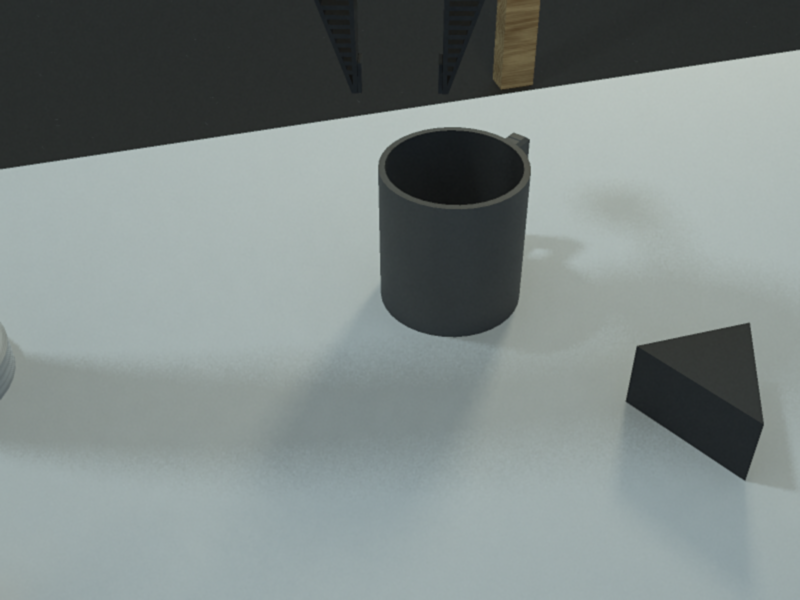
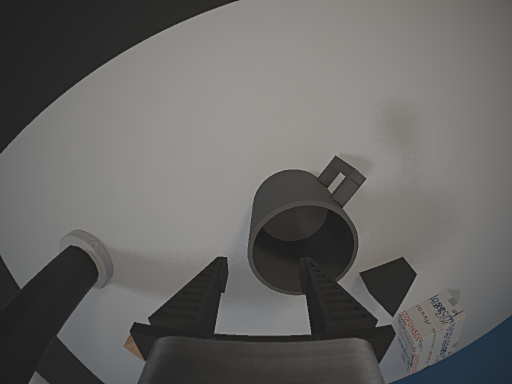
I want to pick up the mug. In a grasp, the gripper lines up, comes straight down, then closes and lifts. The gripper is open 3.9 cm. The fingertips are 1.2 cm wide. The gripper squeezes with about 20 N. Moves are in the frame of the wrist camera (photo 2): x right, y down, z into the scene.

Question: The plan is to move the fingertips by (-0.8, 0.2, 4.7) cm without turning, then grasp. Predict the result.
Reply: It's held firmly, and lifts cleanly.

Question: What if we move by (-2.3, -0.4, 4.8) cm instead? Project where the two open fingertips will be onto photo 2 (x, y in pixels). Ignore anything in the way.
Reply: (204, 240) and (256, 241)

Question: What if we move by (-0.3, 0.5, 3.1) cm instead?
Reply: (228, 259) and (286, 259)

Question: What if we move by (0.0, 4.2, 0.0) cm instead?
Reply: (230, 329) and (295, 330)

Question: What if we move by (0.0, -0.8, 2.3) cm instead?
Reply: (231, 243) and (293, 243)

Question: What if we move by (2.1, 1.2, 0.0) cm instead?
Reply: (266, 285) and (334, 283)

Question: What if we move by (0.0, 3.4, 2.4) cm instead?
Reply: (233, 302) and (291, 302)

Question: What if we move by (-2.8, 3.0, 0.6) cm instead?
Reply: (186, 305) and (249, 309)

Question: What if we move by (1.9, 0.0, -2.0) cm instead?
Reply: (264, 278) and (344, 275)
